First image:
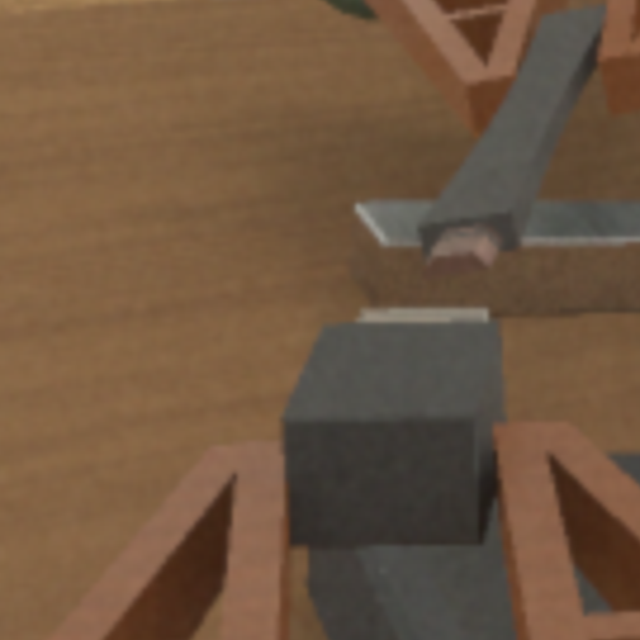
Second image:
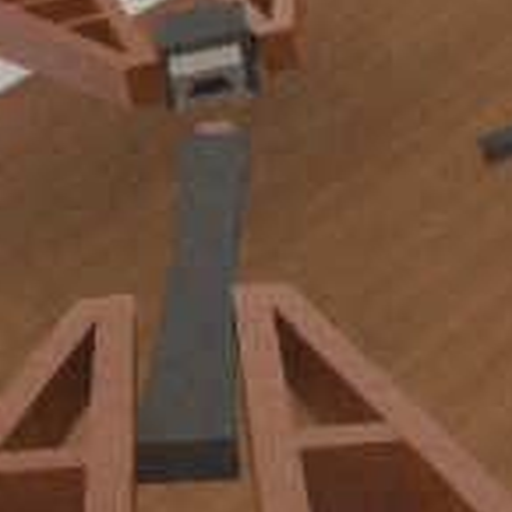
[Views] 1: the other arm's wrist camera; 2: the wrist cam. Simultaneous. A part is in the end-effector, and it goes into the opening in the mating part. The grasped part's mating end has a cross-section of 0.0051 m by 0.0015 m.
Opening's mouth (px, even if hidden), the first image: (428, 340)
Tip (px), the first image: (454, 264)
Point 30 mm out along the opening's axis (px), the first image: (471, 209)
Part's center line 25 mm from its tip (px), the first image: (505, 167)
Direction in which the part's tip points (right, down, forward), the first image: [-0.18, 0.09, -0.98]
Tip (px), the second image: (216, 128)
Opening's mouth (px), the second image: (210, 86)
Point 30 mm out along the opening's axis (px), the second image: (221, 165)
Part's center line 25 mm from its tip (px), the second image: (208, 206)
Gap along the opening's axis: 17 mm
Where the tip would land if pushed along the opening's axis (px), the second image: (210, 87)
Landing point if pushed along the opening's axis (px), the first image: (428, 342)
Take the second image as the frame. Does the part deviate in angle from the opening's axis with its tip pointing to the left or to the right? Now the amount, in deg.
4° right
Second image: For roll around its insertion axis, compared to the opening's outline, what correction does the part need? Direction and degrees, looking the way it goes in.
Counterclockwise 8°
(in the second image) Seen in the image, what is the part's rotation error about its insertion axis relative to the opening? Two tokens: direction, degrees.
clockwise 8
